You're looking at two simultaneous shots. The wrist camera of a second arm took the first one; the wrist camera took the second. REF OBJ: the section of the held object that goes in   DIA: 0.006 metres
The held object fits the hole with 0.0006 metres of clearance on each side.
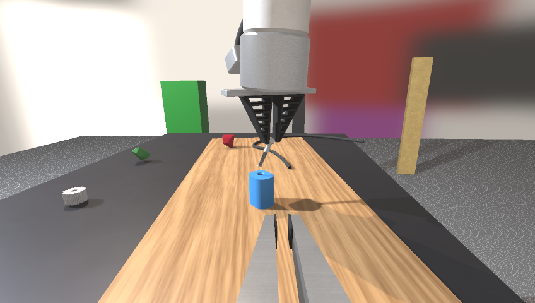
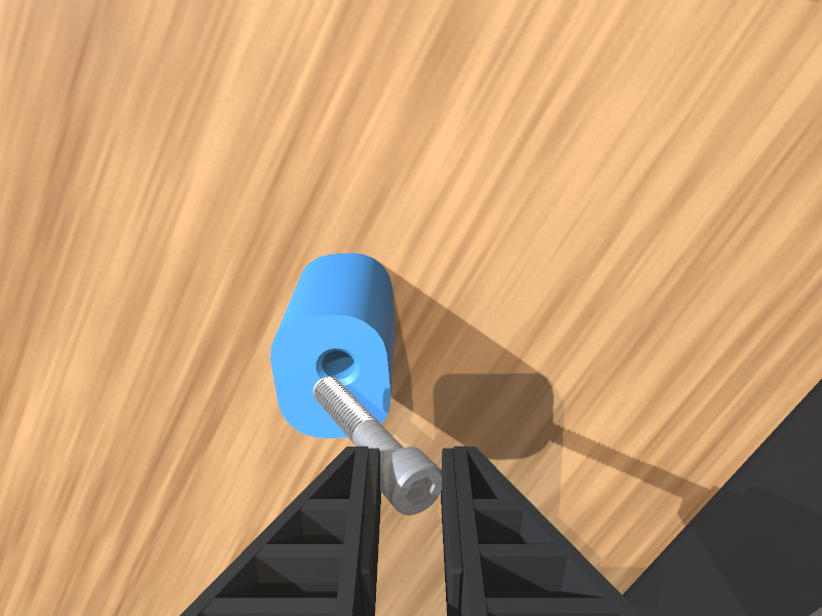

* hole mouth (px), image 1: (260, 173)
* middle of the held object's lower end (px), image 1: (259, 166)
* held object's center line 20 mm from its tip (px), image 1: (266, 151)
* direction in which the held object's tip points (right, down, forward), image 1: [-0.40, 0.92, -0.05]
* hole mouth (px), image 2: (337, 367)
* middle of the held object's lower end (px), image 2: (326, 388)
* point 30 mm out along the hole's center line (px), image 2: (319, 454)
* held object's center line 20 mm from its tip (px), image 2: (370, 437)
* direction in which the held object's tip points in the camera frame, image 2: [-0.50, -0.33, 0.80]
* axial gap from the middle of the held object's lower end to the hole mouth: 9.5 mm
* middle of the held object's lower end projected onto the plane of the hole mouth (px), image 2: (331, 365)
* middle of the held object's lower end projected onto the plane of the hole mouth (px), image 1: (259, 173)
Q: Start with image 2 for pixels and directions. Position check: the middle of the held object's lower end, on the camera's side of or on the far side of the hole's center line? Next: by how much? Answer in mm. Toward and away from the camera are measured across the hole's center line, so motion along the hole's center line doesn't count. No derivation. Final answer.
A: camera's side, 0.2 mm
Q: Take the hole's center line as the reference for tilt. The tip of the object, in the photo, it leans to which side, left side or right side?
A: left
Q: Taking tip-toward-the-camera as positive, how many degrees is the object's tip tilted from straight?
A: -10 degrees
